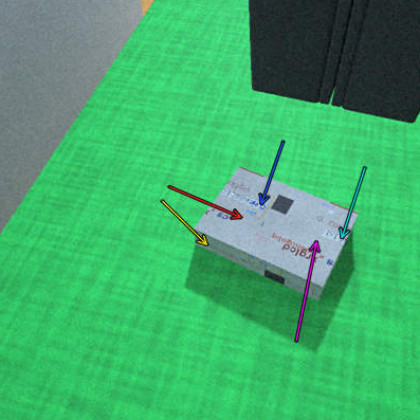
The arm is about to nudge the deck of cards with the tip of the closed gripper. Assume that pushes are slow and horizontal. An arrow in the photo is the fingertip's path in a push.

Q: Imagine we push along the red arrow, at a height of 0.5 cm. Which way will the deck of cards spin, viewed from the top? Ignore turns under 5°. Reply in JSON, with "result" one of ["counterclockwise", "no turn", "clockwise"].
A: {"result": "no turn"}
